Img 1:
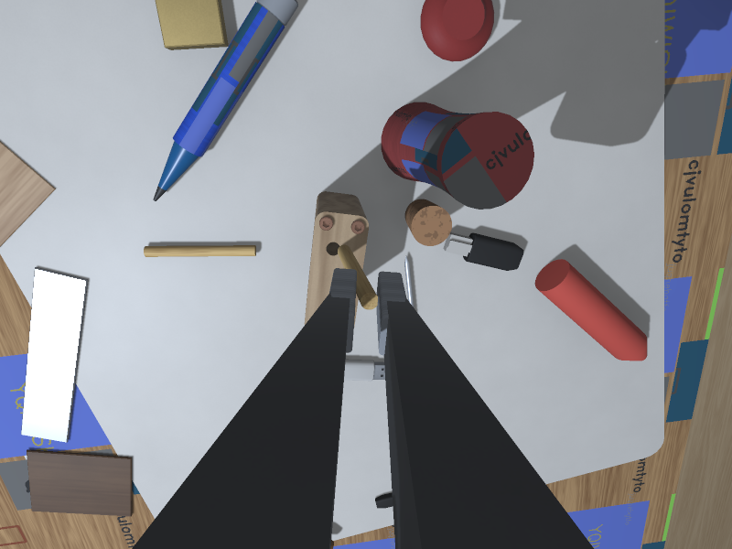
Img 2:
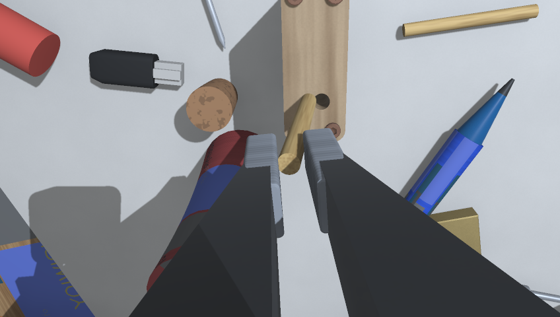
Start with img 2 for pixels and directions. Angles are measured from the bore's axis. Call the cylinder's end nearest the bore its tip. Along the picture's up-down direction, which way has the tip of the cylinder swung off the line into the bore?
Upward

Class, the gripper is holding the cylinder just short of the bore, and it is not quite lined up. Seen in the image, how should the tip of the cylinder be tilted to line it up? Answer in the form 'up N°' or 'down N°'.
down 1.8°

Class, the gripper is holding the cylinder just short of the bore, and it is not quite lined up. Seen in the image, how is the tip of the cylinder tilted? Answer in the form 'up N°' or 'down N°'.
up 1.8°

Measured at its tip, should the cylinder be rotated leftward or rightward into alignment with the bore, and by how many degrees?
Leftward, 5.3°

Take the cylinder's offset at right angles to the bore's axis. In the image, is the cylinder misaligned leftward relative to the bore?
Yes

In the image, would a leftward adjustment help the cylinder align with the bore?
No
